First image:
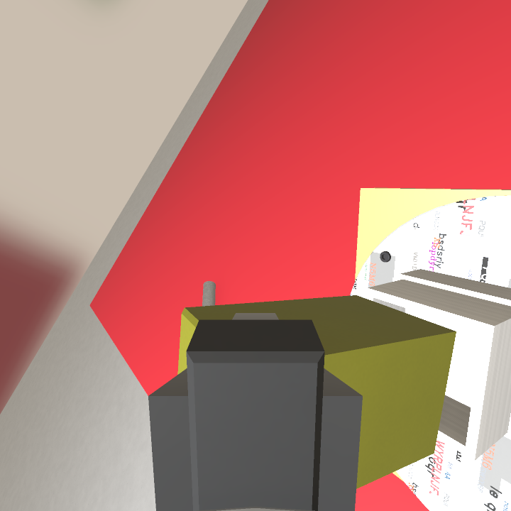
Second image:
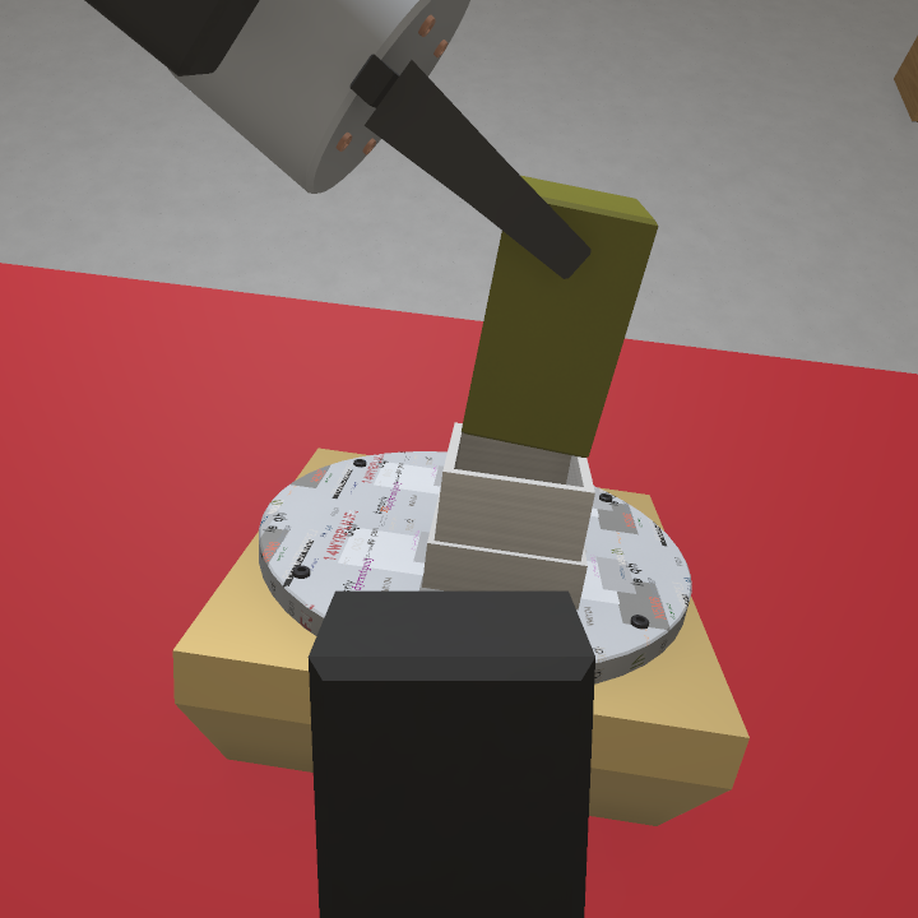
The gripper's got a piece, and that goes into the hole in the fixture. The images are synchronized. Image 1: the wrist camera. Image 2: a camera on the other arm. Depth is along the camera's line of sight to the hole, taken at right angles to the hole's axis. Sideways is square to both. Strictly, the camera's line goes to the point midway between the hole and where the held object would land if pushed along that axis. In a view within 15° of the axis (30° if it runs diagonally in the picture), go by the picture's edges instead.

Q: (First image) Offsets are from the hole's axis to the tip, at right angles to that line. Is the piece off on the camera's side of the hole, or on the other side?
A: the camera's side
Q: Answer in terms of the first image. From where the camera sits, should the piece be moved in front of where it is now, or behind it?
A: behind
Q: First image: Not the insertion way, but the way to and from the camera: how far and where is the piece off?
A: 2.9 mm too close to the camera
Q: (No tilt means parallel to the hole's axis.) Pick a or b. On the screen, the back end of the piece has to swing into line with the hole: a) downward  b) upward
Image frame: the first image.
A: a
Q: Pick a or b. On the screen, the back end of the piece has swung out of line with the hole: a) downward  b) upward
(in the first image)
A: b
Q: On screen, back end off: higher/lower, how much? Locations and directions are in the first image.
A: Higher, 7°
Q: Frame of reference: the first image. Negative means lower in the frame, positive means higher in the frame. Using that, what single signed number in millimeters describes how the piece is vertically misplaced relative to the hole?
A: +2.9 mm
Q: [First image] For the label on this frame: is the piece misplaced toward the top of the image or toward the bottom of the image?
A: Top
